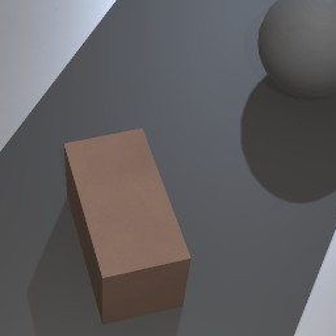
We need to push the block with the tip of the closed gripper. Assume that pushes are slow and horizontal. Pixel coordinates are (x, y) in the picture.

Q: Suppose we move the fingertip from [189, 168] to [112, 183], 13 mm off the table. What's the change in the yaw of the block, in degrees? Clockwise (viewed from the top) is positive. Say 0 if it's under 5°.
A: -35
